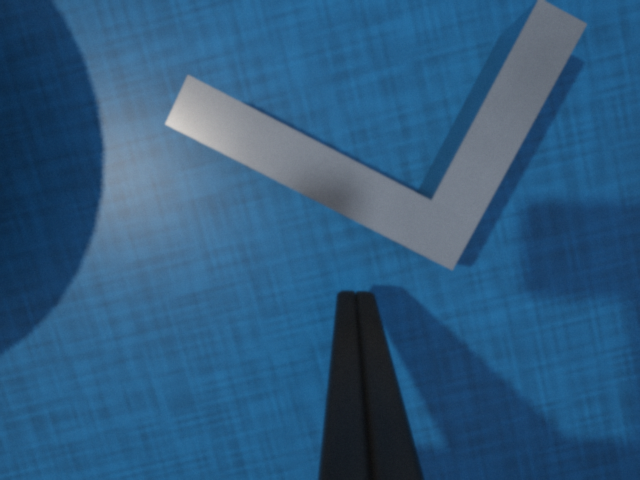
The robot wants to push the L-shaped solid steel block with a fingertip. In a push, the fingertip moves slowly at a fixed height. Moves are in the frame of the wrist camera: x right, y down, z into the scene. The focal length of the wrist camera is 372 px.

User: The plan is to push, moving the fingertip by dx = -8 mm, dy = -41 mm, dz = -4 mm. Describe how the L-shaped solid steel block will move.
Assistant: It slides, and turns clockwise by about 15° (seen from above).

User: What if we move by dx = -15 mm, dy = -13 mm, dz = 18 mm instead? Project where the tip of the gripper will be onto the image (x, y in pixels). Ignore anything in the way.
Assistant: (311, 252)

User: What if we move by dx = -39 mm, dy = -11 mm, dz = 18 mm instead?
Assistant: (246, 257)

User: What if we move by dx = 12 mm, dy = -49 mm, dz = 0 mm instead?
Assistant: (392, 145)

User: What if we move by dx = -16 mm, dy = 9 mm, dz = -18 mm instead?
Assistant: (303, 338)
